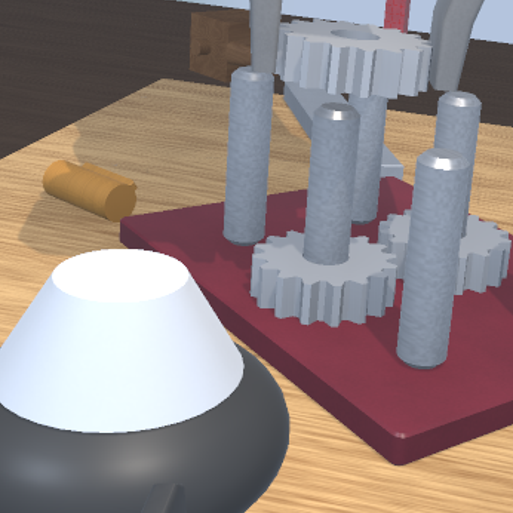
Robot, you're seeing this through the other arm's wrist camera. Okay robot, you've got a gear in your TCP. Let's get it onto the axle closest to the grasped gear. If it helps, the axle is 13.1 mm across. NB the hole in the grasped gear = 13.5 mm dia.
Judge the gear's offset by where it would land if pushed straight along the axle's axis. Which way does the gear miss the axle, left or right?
right

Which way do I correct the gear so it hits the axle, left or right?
left

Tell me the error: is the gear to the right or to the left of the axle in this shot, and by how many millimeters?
To the right, 3 millimeters

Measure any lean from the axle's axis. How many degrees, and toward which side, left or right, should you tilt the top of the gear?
2 degrees, left

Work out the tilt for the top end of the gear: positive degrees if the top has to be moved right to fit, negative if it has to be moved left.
-2°

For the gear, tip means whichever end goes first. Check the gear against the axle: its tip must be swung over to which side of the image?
Right

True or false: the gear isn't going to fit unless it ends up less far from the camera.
False

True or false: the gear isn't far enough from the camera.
True

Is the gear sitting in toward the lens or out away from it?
in
